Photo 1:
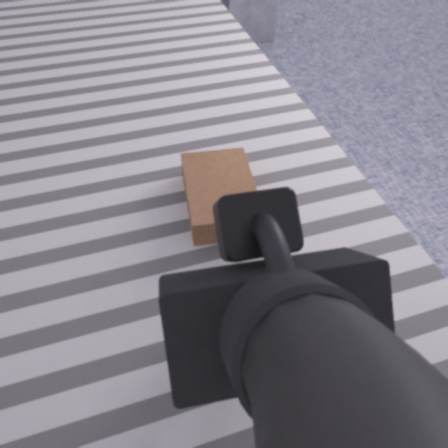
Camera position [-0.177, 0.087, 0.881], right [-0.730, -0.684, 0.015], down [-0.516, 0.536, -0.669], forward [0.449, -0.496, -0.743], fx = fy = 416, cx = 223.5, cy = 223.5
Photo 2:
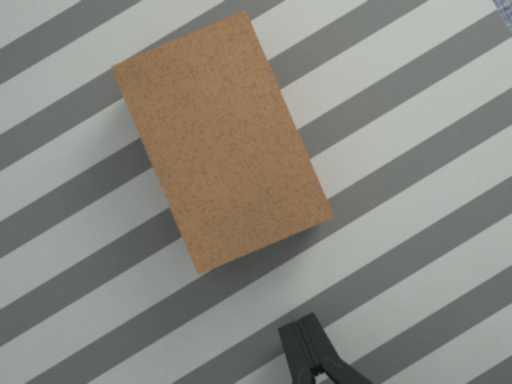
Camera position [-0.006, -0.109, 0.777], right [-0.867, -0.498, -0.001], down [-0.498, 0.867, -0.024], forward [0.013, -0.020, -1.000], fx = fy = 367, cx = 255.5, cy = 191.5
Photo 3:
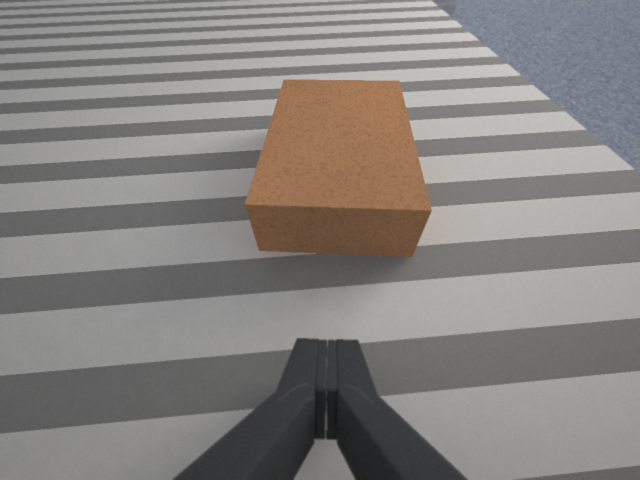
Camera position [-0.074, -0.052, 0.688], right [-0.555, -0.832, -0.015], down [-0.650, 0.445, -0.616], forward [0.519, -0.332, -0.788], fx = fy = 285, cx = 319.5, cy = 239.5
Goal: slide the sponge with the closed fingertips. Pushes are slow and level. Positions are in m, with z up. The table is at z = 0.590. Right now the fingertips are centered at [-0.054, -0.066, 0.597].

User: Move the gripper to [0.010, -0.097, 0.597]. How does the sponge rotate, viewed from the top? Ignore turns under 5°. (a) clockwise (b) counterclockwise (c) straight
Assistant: a
